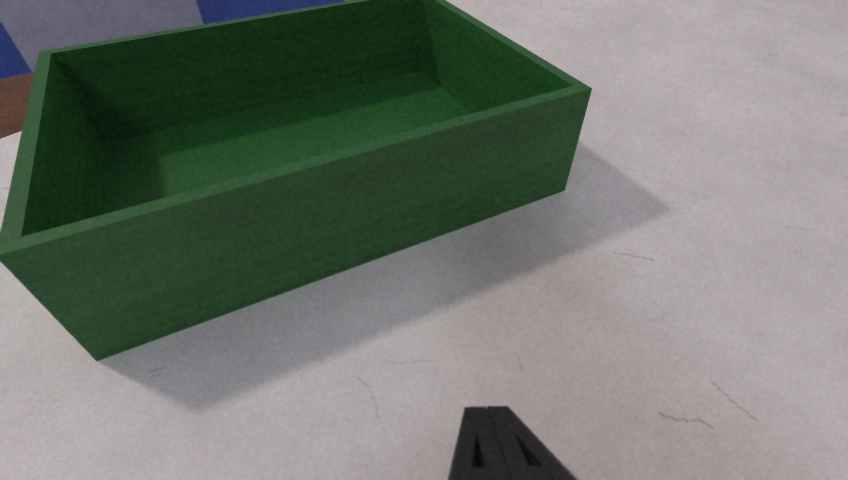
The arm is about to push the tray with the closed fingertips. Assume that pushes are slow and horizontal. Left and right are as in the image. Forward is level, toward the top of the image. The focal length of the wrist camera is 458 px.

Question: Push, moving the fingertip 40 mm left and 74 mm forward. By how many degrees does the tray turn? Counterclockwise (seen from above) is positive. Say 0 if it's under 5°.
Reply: 0
